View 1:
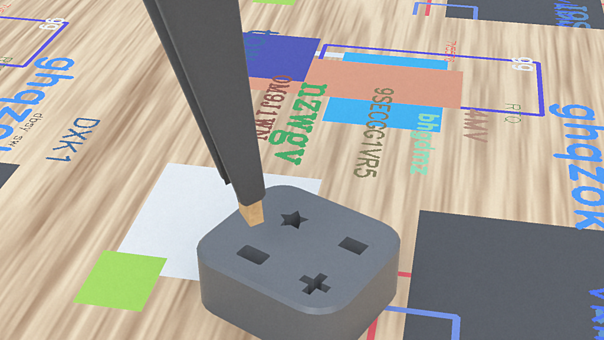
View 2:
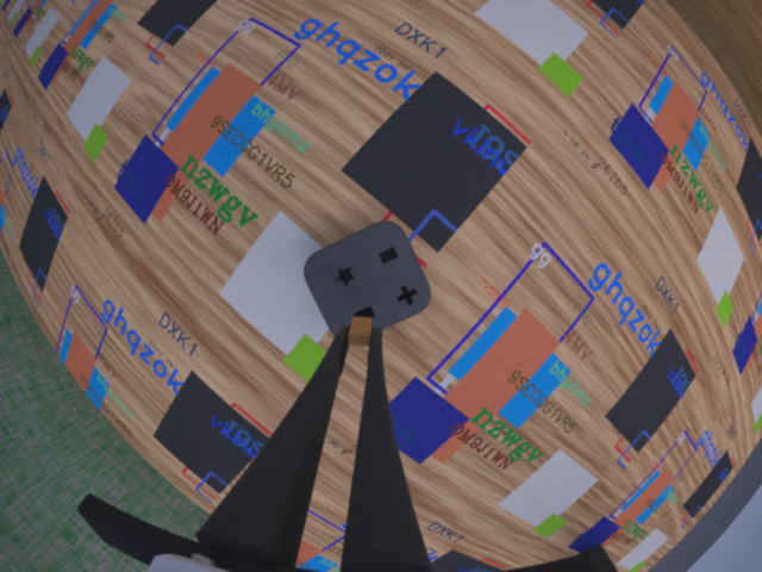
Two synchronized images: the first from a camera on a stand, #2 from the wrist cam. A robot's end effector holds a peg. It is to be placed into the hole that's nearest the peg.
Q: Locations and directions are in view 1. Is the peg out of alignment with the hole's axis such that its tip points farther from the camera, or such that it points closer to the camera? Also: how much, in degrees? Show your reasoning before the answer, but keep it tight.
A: If it were straight, the peg would be seen about 52° from end-on
It's seen about 49° from end-on
Its back end leans 52 - 49 = 3° closer to the camera, so its tip points farther from the camera
Answer: 3° farther
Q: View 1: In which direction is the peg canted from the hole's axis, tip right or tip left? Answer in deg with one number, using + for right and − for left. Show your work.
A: Tip at (251, 216)
10 mm back along its center line: (248, 192)
If it were straight, that would be at (250, 191)
The difference has a component of 2.0 px left
At about 3.13 px/mm, that's 2.0 / 3.13 = 0.6 mm
Its back end leans asin(0.6 / 10) = 3° that way, so its tip points right
Answer: 3
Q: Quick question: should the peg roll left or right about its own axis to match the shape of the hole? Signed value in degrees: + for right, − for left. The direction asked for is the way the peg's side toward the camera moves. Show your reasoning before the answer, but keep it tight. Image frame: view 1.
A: Across its tip, its midline runs from (244, 218) to (258, 213)
Matched to the hole, that would run from (246, 220) to (256, 211)
So it's rolled about 28° left
Answer: 28
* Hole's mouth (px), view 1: (253, 254)
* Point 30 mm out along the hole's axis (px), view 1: (249, 182)
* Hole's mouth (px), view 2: (364, 315)
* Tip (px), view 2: (362, 321)
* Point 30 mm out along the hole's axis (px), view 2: (359, 328)
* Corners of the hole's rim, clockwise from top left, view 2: (352, 313), (370, 305), (375, 316), (358, 324)
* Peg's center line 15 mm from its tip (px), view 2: (360, 332)
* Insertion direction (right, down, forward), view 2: [0.02, -0.12, 0.99]
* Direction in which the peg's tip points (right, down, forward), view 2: [-0.01, -0.20, 0.98]
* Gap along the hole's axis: 16.6 mm
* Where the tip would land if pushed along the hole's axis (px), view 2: (364, 315)
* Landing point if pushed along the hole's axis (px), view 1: (253, 255)
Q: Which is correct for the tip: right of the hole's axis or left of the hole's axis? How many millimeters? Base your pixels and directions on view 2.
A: 0.2 mm right
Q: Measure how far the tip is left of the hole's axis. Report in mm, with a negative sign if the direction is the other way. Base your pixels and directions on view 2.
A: -0.2
